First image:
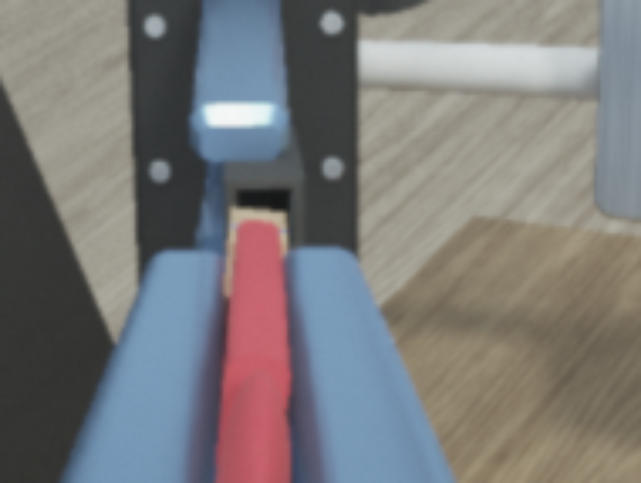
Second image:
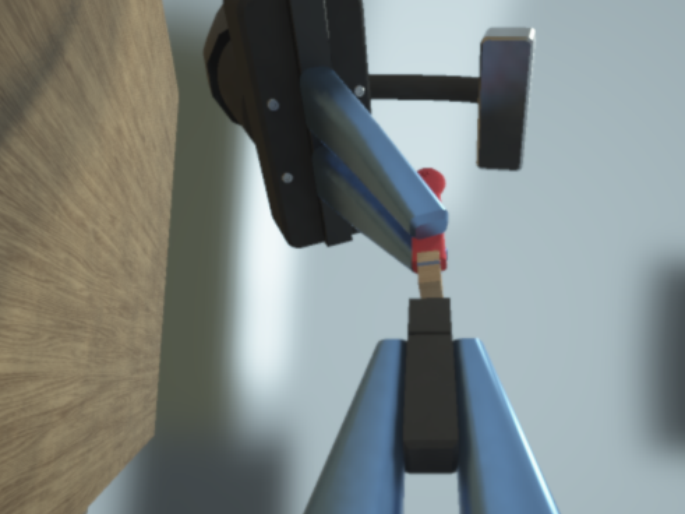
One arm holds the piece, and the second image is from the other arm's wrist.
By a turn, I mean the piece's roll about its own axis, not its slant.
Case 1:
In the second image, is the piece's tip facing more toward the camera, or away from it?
Toward
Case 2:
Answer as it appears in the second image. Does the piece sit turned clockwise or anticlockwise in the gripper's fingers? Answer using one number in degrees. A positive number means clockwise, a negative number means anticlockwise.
-7
